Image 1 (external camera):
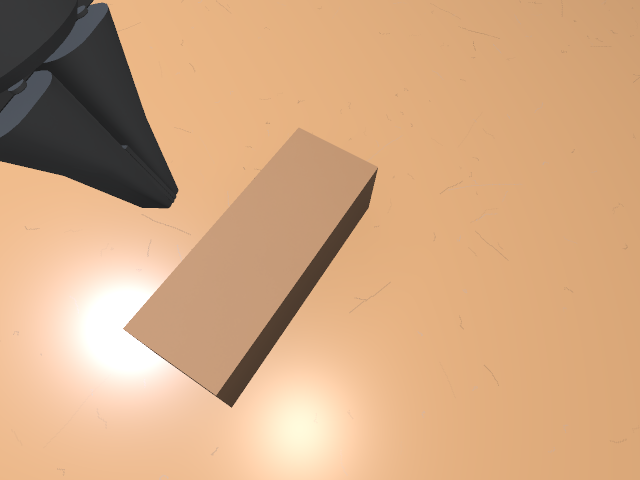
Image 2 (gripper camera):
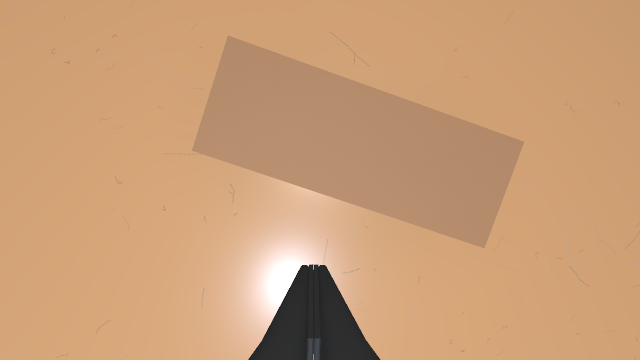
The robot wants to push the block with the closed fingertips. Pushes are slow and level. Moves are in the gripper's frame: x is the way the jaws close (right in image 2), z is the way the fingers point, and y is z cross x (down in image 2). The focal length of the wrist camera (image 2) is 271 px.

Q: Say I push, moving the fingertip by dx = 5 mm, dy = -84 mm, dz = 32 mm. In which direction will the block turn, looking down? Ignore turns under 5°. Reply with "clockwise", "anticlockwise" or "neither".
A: clockwise
